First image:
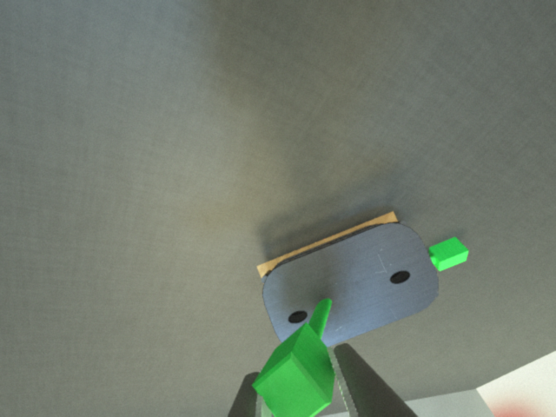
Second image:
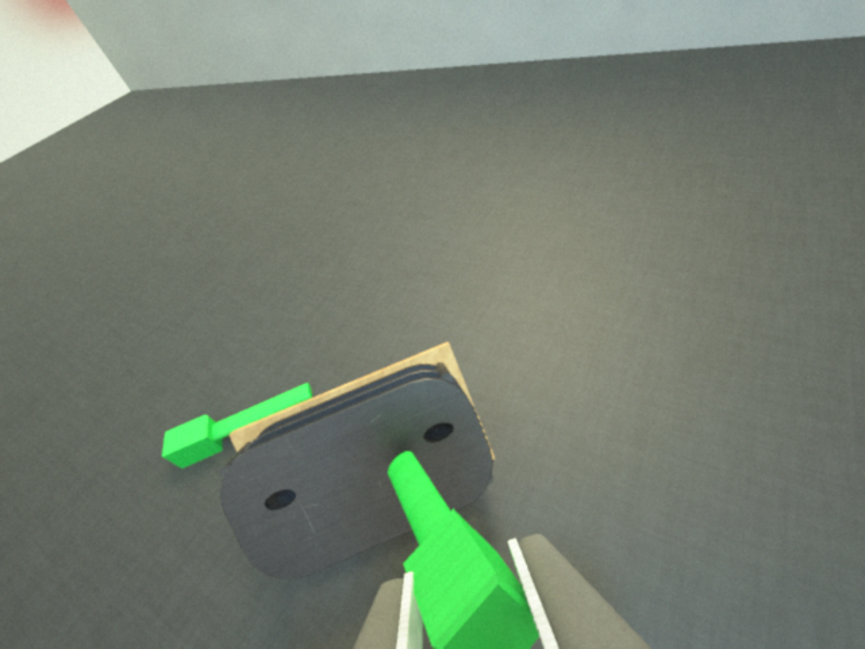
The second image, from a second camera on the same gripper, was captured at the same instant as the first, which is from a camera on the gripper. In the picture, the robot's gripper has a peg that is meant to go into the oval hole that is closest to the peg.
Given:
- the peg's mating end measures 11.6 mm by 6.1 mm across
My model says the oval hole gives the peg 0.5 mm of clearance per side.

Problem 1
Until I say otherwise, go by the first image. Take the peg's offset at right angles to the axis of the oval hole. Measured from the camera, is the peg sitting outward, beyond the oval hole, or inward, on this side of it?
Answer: Inward
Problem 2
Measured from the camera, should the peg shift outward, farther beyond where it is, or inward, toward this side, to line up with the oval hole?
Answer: Outward
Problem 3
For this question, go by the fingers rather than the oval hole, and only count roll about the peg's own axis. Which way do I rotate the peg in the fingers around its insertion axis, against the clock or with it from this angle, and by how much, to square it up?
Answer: With the clock, 25°
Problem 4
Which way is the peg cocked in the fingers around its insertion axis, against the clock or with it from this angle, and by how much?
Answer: Against the clock, 25°
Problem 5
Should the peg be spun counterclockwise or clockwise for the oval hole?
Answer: Clockwise
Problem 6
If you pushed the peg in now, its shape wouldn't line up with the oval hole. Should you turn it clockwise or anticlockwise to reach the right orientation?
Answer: Turn it clockwise.
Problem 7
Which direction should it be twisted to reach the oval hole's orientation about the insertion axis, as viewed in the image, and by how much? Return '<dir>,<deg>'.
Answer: clockwise,21
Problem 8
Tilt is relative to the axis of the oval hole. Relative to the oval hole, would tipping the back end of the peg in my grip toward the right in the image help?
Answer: Yes
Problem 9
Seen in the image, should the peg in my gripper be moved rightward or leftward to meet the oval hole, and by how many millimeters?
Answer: Leftward, 15.9 mm
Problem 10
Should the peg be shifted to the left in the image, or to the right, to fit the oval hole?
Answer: It should be shifted to the left.
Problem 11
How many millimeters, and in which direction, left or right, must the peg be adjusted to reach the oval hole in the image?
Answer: 15.9 mm, left
